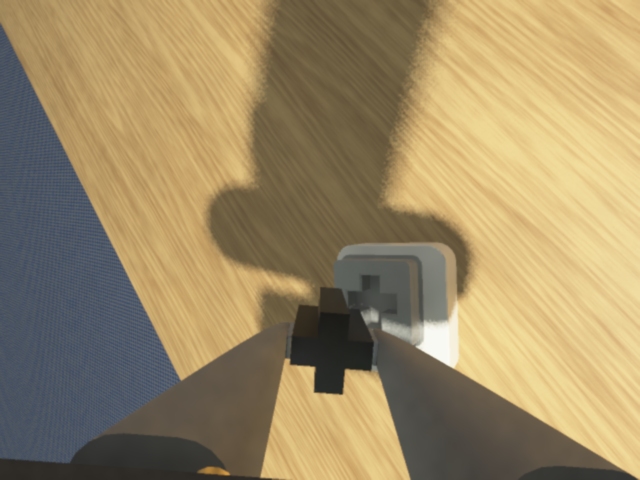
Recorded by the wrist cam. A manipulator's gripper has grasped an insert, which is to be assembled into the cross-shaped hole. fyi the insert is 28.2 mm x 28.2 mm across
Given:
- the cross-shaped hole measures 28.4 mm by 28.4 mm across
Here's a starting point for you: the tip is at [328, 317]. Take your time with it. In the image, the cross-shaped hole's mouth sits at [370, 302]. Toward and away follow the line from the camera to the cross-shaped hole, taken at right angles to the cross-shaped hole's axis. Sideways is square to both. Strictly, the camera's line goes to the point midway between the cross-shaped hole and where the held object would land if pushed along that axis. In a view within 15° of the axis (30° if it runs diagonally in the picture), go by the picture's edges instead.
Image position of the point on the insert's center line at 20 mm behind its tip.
[329, 330]
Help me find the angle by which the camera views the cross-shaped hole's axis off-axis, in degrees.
29
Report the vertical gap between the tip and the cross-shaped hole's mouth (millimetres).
32.0
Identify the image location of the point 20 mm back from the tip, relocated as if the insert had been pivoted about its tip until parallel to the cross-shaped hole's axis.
[302, 328]
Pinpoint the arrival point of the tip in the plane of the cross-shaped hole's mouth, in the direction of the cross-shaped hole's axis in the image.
[360, 304]
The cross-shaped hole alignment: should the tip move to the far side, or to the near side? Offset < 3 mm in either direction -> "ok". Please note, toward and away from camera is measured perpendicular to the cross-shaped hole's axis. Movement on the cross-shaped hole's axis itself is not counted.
near side
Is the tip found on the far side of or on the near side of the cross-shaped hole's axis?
far side
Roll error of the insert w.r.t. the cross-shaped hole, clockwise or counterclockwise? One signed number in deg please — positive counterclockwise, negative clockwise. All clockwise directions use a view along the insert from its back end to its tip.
-7
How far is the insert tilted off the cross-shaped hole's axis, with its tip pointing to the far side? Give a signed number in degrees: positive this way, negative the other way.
31
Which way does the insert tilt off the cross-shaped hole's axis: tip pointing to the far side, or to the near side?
far side
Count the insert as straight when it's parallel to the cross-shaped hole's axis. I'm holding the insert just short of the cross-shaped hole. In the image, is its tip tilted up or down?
Up
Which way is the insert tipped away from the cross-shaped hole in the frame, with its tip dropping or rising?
rising
